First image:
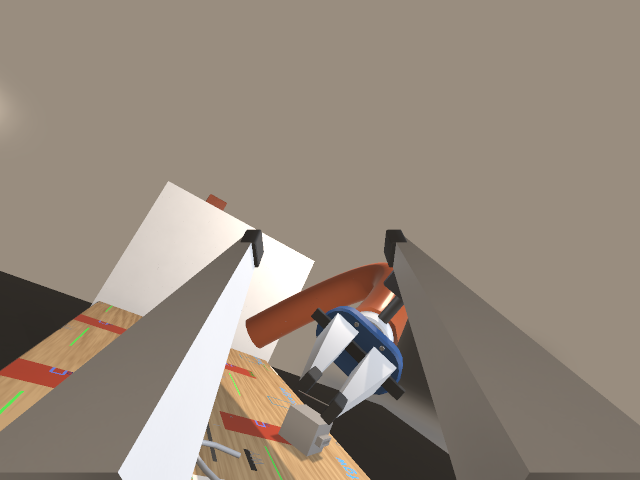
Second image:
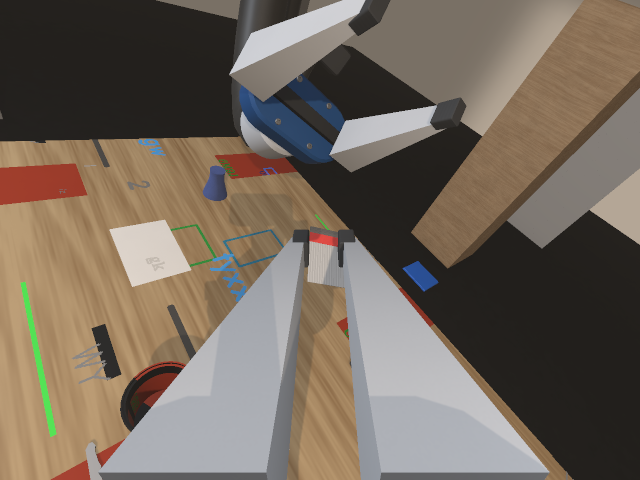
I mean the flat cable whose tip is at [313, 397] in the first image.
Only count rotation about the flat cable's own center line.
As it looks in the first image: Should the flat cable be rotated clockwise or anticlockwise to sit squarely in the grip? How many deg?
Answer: 19 degrees clockwise
